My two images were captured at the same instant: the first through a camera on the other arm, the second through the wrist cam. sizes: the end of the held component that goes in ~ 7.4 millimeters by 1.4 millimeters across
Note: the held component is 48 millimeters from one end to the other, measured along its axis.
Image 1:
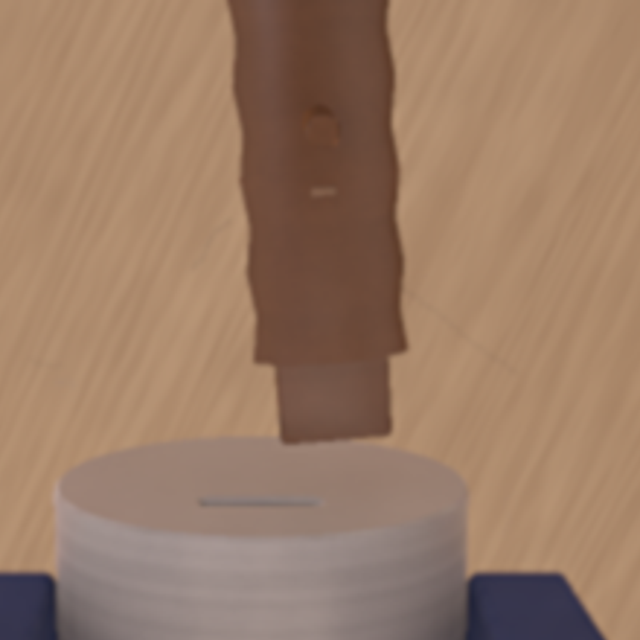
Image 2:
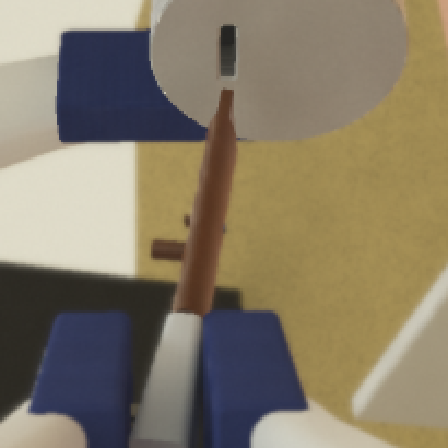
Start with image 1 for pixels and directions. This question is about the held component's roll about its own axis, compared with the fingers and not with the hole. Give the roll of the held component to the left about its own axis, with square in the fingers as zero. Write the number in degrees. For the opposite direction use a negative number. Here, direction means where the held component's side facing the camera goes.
-2
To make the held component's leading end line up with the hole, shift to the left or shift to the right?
Left
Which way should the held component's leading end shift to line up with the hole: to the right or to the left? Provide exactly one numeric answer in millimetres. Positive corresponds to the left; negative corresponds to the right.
5
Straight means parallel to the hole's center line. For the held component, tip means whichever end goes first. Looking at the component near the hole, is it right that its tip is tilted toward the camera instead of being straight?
No
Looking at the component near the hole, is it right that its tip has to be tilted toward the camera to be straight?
Yes
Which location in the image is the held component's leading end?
[336, 437]
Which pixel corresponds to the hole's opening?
[259, 501]
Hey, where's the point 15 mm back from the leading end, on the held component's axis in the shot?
[322, 215]
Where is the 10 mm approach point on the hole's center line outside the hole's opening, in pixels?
[259, 352]
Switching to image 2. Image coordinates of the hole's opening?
[227, 53]
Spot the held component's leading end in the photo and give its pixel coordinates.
[228, 113]
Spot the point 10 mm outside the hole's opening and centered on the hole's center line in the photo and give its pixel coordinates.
[228, 118]
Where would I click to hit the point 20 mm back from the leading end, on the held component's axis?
[204, 244]
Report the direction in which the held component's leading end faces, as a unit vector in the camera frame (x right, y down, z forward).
[0.16, -0.69, 0.71]
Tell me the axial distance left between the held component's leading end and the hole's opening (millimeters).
4 mm
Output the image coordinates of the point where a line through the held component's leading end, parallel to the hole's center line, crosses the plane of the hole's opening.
[228, 86]
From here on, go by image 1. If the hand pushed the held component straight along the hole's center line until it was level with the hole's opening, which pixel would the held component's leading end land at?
[335, 500]
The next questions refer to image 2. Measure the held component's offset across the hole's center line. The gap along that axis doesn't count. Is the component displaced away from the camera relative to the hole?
Yes
